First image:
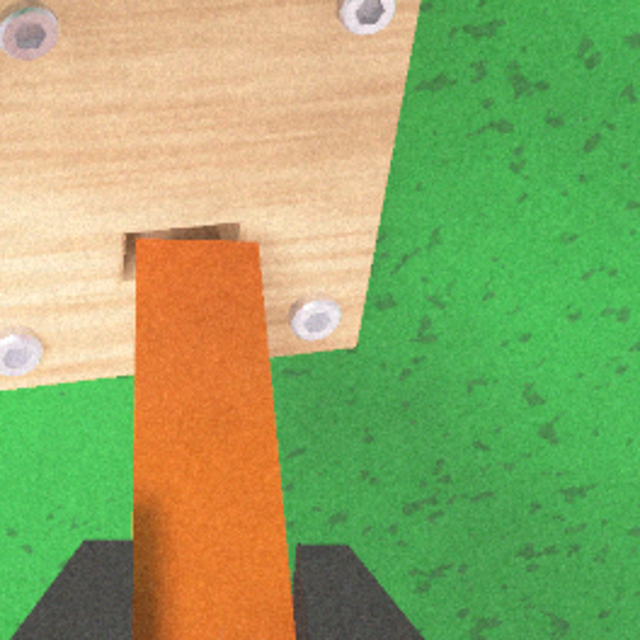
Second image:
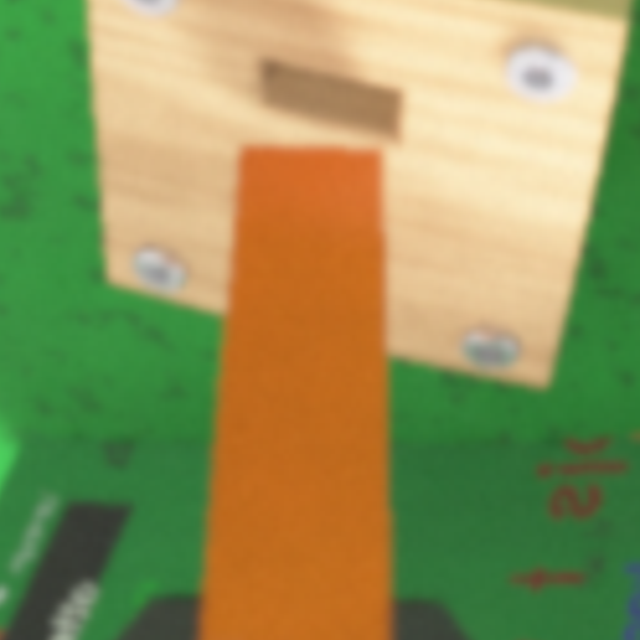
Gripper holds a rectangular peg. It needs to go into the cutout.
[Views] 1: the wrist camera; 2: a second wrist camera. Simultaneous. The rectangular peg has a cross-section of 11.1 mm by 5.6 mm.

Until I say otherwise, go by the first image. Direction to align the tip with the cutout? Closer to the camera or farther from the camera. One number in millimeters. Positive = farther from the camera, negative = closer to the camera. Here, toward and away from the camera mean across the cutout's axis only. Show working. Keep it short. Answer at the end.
The first image: tip at (196, 258), cutout at (182, 255)
The second image: tip at (313, 162), cutout at (327, 102)
Let g be the gap along the axis, d the offset away from the first image's camera, and s the offset to the right in the first image
s ≈ 1.0 mm
In the first image it looks 0.7 mm out along the axis: 0.68 g + 0.73 d = 0.7
In the second image it looks 4.9 mm out along the axis: 0.74 g - 0.55 d + 0.39 s = 4.9
Solving: g = 4.0 mm, d = -2.8 mm
Final answer: +2.8

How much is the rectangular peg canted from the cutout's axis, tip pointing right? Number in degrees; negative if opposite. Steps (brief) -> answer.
Tip at (196, 258)
30 mm back along its center line: (206, 514)
If it were straight, that would be at (304, 508)
The difference has a component of 92.7 px left
At about 13.19 px/mm, that's 92.7 / 13.19 = 7.0 mm
Its rear end leans asin(7.0 / 30) = 13° that way, so its tip points right
Final answer: +13

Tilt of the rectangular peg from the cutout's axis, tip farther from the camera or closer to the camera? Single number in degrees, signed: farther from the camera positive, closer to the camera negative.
+5

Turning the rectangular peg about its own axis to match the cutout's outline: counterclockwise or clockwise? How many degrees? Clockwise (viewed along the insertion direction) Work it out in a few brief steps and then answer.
Across its tip, its midline runs from (144, 257) to (247, 259)
Matched to the cutout, that would run from (144, 255) to (247, 261)
So it's rolled about 3° counterclockwise
Final answer: 3° clockwise

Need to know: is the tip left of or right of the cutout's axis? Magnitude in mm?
1.0 mm right

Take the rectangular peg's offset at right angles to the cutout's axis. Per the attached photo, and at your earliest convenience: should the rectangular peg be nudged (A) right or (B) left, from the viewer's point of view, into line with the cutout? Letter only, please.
B

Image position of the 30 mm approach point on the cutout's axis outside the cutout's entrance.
(284, 495)

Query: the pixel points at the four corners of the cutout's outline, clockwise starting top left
(127, 237), (242, 225), (236, 273), (123, 285)

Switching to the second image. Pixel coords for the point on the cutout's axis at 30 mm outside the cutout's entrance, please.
(203, 400)

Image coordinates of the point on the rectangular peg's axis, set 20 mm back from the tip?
(306, 367)

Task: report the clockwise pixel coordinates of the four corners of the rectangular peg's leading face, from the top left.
(250, 144), (374, 145), (374, 179), (253, 177)

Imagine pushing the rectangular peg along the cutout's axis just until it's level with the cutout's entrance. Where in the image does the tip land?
(327, 127)

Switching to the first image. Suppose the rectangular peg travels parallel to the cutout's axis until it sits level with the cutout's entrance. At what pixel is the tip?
(184, 231)
